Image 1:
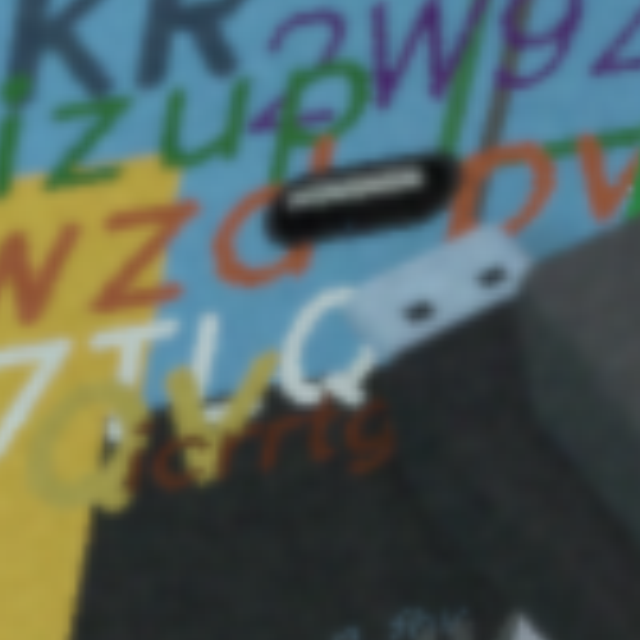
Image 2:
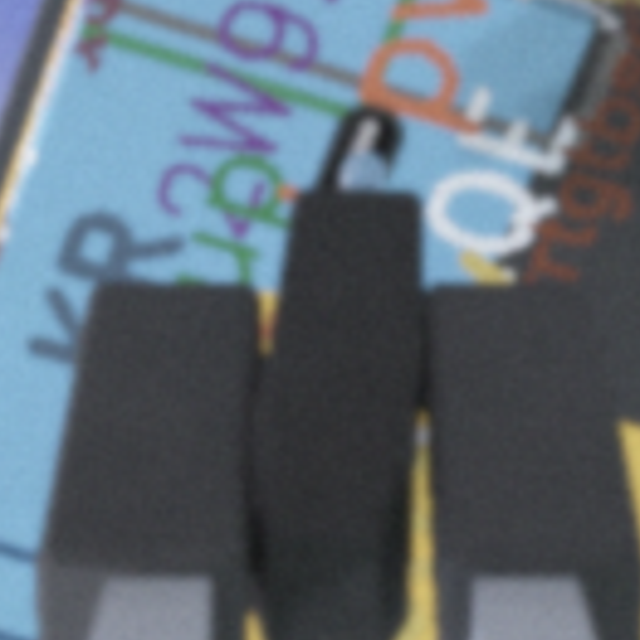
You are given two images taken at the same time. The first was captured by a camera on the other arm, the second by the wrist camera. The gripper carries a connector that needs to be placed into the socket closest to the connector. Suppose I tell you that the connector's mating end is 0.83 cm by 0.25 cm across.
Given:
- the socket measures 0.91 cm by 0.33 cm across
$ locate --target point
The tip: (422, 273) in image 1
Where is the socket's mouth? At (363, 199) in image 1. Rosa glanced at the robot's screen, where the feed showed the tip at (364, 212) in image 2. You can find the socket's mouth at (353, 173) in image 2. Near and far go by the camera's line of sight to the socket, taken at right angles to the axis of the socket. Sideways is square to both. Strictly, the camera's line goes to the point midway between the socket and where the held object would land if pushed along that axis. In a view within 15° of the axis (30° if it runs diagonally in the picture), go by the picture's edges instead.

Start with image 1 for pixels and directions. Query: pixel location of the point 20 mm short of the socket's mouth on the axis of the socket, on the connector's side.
(594, 482)
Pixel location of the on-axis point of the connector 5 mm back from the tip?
(480, 336)
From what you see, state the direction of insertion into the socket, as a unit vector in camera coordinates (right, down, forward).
[-0.31, -0.55, 0.77]
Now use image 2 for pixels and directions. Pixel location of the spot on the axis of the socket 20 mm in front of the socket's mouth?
(355, 360)
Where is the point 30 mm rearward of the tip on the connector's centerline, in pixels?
(331, 528)
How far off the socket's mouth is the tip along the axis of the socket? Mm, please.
5.0 mm
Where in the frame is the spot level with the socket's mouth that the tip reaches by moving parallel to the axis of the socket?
(364, 171)
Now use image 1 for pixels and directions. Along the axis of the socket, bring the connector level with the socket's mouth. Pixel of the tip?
(368, 207)
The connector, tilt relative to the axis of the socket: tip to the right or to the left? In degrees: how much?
Left, 2 degrees
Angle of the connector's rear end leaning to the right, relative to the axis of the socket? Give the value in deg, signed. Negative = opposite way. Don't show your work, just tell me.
2
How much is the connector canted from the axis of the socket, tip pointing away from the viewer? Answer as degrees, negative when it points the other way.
3
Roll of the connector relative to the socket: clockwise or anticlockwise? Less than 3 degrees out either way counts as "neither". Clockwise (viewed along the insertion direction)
Anticlockwise
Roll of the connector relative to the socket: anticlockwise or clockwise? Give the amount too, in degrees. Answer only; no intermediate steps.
Anticlockwise, 19 degrees
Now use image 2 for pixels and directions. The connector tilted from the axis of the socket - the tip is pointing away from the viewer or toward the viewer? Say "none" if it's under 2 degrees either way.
none
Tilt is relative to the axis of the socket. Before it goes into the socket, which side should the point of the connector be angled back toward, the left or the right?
It should be angled back toward the left.
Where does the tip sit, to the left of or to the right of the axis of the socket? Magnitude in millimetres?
Right, 0.6 mm
